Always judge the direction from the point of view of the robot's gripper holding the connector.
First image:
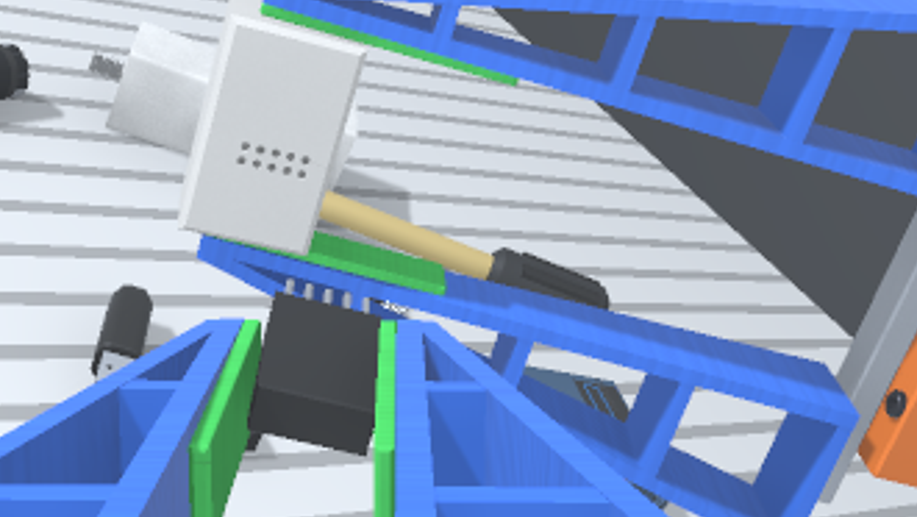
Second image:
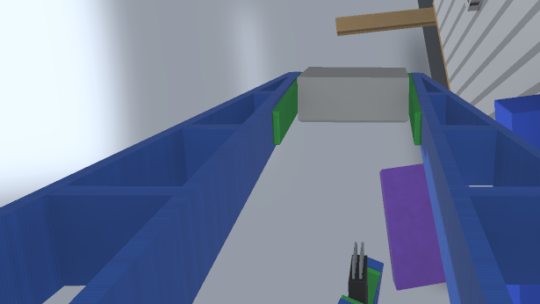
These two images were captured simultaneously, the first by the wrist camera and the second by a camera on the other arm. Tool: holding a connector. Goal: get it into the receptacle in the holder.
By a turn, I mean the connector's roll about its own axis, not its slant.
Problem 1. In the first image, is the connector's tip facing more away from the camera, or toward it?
away
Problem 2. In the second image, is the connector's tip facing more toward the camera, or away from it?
toward
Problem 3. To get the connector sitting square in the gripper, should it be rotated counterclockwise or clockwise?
counterclockwise
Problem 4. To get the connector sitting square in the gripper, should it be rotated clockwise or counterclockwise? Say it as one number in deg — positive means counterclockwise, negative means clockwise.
+15
